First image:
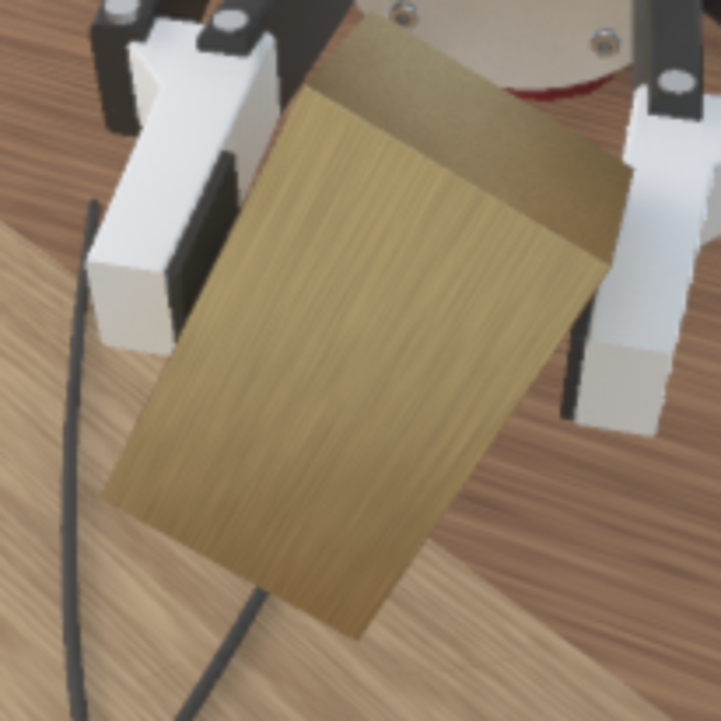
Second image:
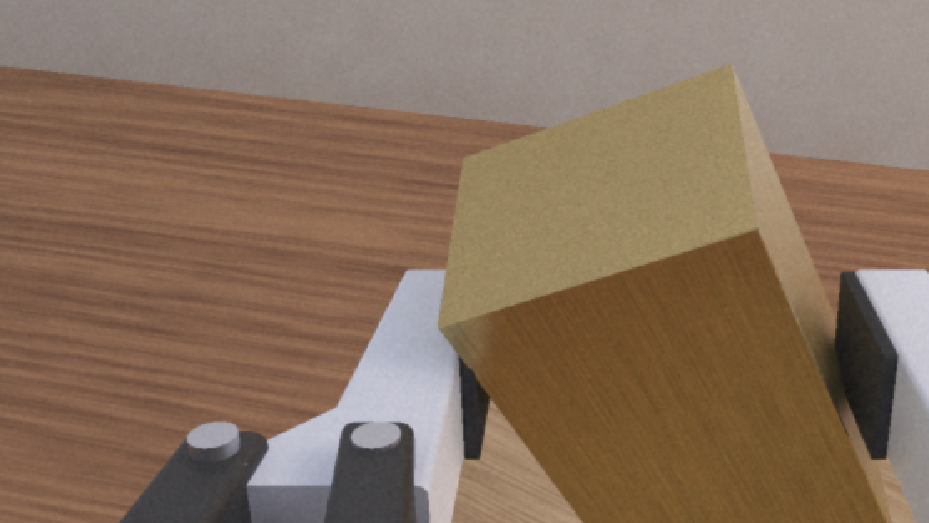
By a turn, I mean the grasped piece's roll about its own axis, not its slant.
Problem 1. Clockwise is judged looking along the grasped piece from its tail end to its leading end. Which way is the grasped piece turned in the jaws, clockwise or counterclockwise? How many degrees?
Counterclockwise, 23°
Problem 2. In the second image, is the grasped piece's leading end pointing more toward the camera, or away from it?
Away
